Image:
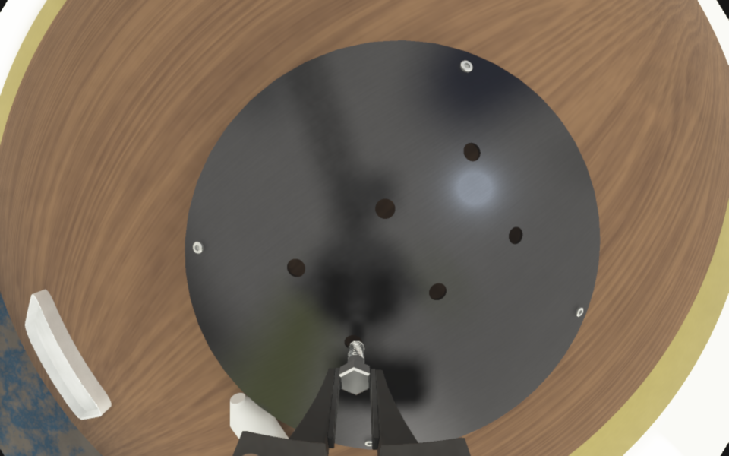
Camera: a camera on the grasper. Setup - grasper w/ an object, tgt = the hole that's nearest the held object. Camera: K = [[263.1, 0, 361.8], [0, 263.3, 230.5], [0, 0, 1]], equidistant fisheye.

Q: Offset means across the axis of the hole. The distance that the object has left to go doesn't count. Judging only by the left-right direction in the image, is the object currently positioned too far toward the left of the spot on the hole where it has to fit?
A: No

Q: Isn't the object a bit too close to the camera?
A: No

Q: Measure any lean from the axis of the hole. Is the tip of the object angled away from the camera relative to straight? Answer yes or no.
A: yes

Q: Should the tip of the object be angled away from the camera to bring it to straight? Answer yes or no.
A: no
